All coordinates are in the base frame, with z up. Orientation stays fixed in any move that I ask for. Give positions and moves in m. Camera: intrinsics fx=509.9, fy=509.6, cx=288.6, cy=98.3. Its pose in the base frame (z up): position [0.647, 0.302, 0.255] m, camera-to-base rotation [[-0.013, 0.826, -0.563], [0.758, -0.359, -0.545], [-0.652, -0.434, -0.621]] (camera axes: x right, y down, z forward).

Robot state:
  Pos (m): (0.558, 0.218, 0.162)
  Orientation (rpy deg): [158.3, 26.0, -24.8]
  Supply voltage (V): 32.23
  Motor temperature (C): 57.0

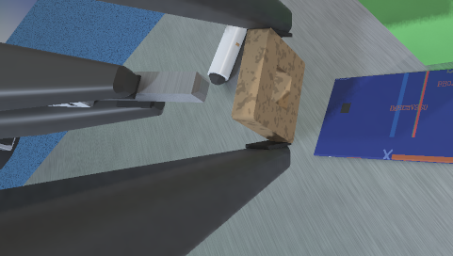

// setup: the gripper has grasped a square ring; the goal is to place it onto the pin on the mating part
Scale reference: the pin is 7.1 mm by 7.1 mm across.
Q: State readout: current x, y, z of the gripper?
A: (0.558, 0.218, 0.162)
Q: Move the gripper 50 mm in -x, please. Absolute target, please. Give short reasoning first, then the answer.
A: Now at (0.558, 0.218, 0.162)
Move by (-0.050, 0.000, 0.000)
x: 0.558 - 0.050 = 0.508
y: 0.218 + 0.000 = 0.218
z: 0.162 + 0.000 = 0.162
So: (0.508, 0.218, 0.162)
